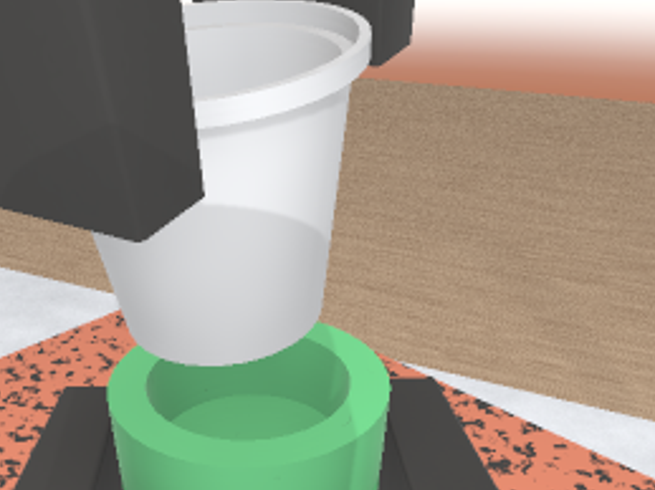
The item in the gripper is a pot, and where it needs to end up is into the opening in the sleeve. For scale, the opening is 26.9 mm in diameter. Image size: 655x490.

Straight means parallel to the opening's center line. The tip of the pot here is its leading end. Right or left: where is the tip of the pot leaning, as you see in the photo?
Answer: right

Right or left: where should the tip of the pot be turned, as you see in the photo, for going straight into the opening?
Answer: left

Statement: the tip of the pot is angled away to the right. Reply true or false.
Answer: true

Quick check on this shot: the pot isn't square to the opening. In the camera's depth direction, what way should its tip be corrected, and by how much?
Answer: Toward the camera, 5°

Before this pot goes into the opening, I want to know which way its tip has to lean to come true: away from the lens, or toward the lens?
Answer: Toward the lens

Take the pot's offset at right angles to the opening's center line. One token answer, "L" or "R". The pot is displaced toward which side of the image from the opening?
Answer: L
